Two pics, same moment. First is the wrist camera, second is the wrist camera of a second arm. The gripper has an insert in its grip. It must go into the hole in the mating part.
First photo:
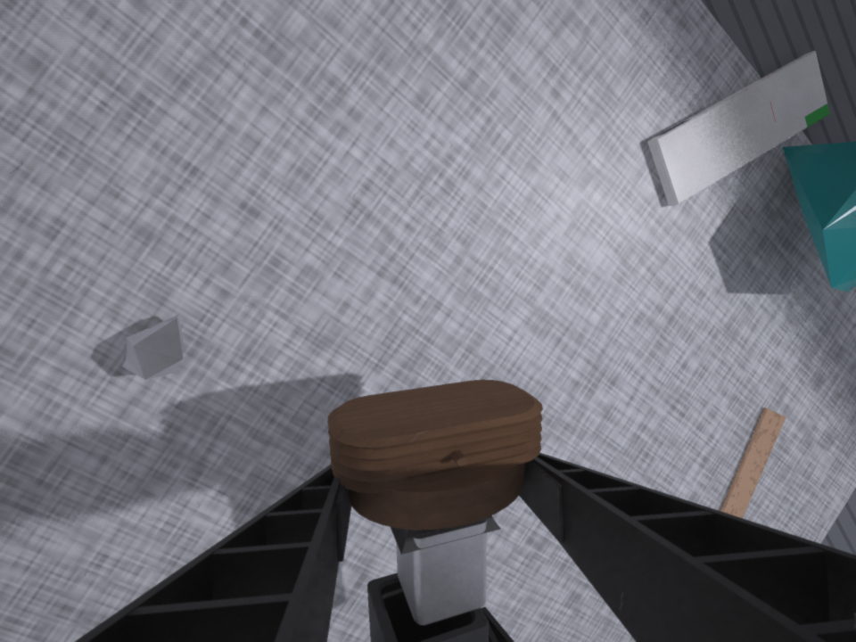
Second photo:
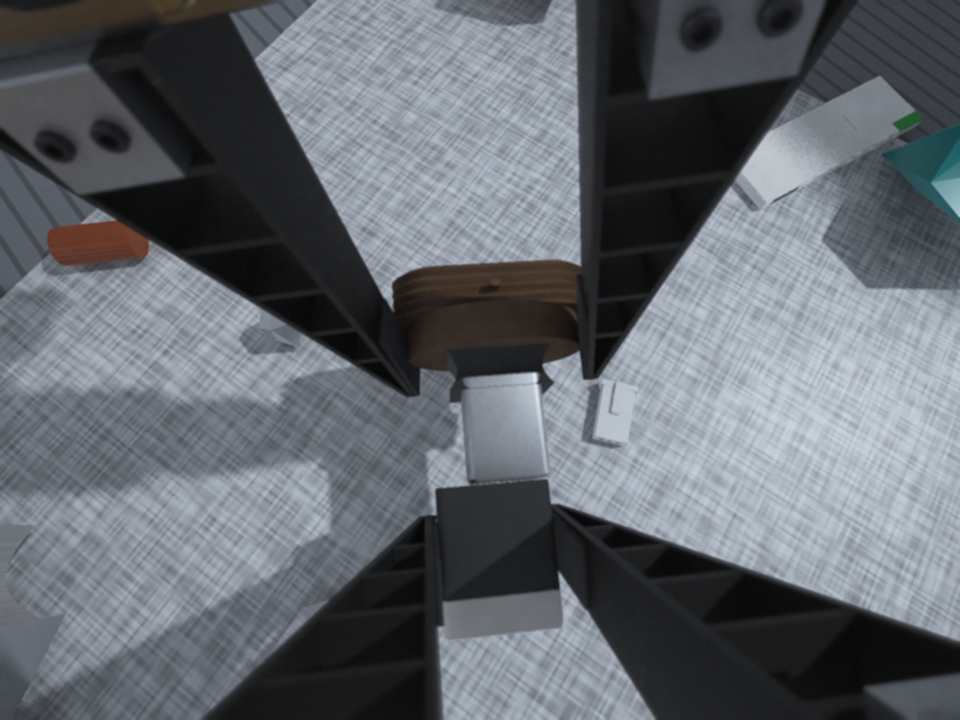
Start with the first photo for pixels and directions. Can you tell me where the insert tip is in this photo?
(440, 589)

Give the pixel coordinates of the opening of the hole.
(424, 601)

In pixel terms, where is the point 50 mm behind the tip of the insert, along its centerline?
(437, 431)

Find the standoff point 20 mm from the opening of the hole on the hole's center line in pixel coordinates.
(423, 540)

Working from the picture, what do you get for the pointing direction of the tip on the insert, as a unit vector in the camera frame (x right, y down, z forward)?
[0.02, 0.97, 0.23]

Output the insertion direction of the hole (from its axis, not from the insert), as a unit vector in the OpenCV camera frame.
[0.02, 0.97, 0.23]

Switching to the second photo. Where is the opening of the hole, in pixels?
(487, 484)

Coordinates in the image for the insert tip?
(507, 480)

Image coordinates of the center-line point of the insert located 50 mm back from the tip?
(490, 305)

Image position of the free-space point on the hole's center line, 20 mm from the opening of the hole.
(481, 409)

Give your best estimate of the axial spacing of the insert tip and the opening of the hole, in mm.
0 mm

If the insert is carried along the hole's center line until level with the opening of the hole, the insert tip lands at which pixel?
(507, 482)

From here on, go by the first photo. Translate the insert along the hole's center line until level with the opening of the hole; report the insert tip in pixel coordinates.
(440, 590)

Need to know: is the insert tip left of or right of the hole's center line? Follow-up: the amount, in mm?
right, 4 mm

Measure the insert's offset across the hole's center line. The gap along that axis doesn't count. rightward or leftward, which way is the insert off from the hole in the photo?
rightward

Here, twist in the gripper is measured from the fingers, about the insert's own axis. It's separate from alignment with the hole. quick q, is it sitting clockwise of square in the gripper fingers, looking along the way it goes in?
no

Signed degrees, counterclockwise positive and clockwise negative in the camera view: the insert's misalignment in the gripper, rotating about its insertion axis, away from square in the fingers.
12°

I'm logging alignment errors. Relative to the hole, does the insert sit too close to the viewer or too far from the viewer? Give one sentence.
It sits too far from the viewer.

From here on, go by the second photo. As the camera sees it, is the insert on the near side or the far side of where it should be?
the far side

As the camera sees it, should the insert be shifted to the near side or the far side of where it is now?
the near side
